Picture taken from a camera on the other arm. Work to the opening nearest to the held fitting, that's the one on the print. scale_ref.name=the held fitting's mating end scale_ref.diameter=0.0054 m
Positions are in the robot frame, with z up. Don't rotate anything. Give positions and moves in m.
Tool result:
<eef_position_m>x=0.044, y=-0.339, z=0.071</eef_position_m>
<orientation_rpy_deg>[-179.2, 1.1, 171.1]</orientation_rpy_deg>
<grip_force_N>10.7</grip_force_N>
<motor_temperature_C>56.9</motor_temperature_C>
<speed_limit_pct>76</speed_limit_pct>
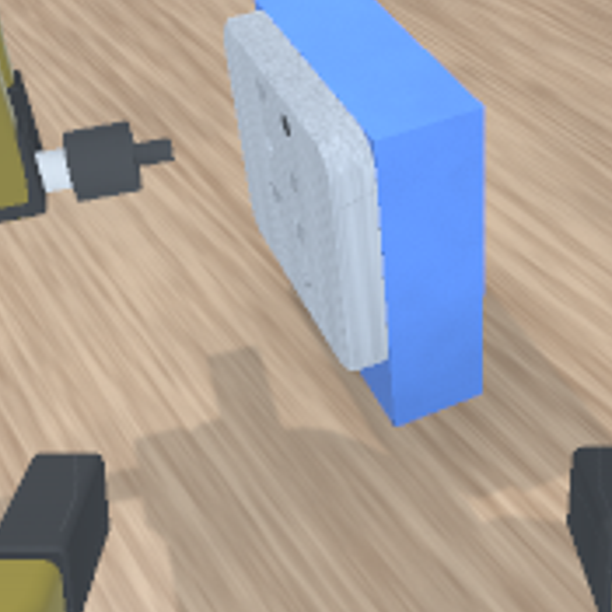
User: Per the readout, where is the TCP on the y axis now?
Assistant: -0.339 m
